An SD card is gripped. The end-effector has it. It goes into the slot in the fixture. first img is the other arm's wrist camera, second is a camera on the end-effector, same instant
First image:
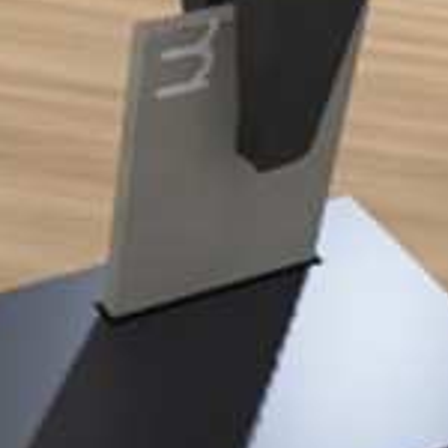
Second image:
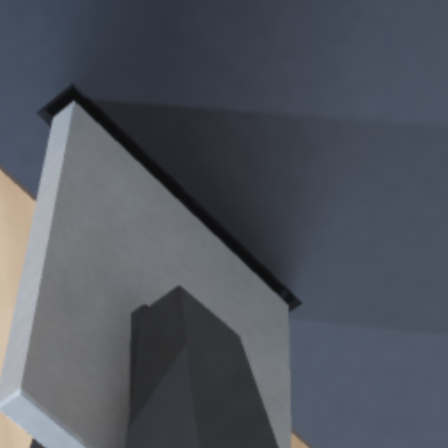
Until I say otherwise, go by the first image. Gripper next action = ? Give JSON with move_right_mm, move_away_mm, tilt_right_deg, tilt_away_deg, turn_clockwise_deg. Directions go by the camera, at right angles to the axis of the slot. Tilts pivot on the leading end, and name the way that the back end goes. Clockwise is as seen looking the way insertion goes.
{"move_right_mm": 0.1, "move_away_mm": 0.1, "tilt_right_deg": 0, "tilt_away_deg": 0, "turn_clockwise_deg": 0}
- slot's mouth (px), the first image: (212, 282)
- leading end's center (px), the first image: (211, 281)
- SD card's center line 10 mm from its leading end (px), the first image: (224, 203)
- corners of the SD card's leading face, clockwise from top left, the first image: (102, 305), (303, 247), (314, 259), (112, 318)
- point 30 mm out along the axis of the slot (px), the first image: (254, 25)
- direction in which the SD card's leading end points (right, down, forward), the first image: [-0.13, 0.72, 0.68]
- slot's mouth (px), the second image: (174, 211)
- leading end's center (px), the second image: (175, 213)
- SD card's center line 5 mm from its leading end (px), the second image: (172, 252)
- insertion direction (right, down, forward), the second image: [0.06, -0.63, 0.78]
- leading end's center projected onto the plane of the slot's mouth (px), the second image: (175, 212)
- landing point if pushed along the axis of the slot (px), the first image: (211, 283)
